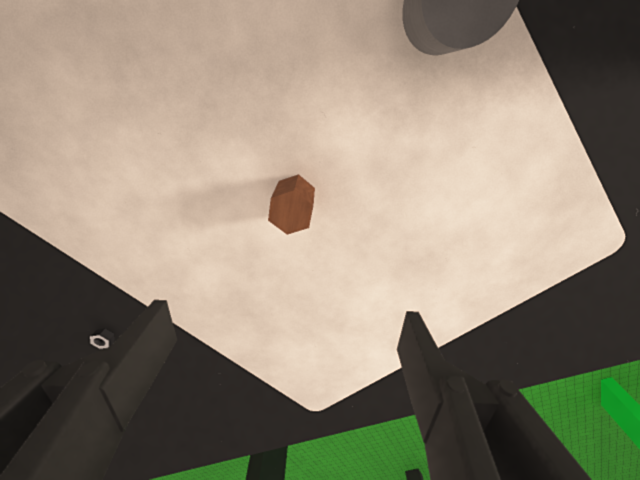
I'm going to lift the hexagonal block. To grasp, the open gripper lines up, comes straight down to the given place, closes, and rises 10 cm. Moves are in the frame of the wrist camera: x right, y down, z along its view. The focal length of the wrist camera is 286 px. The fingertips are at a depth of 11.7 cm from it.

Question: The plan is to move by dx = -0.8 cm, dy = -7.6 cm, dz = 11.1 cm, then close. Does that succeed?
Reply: Yes

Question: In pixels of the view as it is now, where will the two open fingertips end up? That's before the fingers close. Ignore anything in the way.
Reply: [234, 185] and [351, 191]

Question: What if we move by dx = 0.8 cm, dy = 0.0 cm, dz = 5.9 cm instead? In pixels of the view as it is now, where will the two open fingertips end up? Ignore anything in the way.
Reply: [235, 293] and [387, 300]

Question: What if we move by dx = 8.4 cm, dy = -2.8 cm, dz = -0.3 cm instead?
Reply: [380, 253] and [614, 264]

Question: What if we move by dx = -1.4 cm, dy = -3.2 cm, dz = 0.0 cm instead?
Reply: [138, 242] and [367, 253]

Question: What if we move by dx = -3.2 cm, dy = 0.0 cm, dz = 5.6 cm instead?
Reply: [166, 294] and [321, 301]
